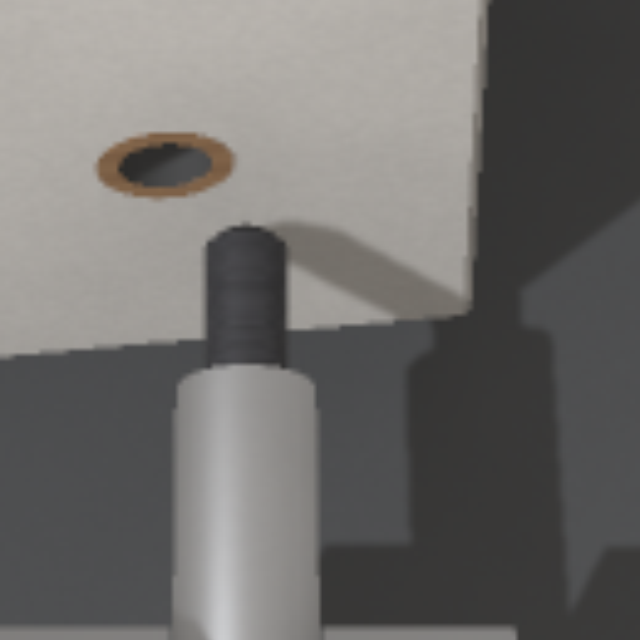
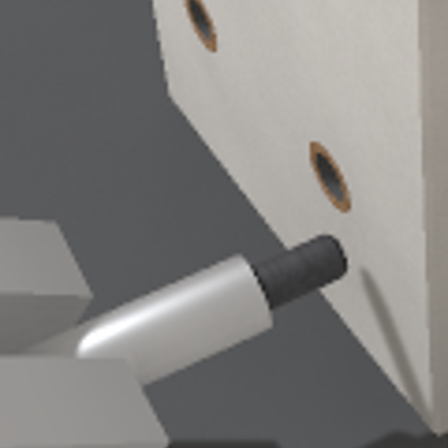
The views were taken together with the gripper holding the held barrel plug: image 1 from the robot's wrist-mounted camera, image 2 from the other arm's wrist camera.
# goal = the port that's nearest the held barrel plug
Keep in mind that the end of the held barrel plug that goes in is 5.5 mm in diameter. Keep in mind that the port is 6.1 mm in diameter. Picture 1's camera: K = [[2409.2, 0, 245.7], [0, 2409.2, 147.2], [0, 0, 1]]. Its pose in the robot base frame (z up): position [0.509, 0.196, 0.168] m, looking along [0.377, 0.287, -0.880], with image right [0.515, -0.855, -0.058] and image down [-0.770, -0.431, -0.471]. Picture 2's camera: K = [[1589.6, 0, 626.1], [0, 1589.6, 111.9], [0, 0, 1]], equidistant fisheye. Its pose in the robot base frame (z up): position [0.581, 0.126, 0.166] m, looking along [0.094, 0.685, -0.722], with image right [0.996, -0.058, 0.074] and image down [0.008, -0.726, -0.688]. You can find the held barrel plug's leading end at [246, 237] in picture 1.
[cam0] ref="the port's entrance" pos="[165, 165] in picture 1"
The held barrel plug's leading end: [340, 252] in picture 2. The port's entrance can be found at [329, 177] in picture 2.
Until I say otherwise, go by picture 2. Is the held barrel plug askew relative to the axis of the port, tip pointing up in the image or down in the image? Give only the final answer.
Down
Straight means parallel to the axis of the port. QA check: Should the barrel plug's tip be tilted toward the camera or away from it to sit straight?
The tip should be tilted 2.6° away from the camera.
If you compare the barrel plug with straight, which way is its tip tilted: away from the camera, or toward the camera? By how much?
Toward the camera, 2.6 degrees
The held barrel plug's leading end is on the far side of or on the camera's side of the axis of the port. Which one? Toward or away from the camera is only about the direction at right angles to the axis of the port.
Far side
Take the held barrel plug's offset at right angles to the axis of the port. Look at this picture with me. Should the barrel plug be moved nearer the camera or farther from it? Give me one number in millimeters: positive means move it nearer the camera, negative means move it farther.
+3.2 mm
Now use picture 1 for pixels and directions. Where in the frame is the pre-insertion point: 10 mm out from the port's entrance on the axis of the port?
[174, 307]
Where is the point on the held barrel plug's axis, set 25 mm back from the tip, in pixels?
[246, 603]
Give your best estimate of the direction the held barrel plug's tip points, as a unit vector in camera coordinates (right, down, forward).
[0.00, -0.88, 0.47]
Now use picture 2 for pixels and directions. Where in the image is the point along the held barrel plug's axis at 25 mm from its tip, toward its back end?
[141, 341]
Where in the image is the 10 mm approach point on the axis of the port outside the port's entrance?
[253, 215]
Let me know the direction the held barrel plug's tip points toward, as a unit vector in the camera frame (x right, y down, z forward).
[0.82, -0.37, 0.43]
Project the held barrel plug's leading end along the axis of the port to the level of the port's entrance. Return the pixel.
[354, 245]
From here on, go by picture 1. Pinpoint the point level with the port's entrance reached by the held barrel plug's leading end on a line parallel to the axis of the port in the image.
[244, 211]
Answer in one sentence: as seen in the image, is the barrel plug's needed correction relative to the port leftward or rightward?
Its needed correction is leftward.
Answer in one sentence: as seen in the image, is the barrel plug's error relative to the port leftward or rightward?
Its error is rightward.
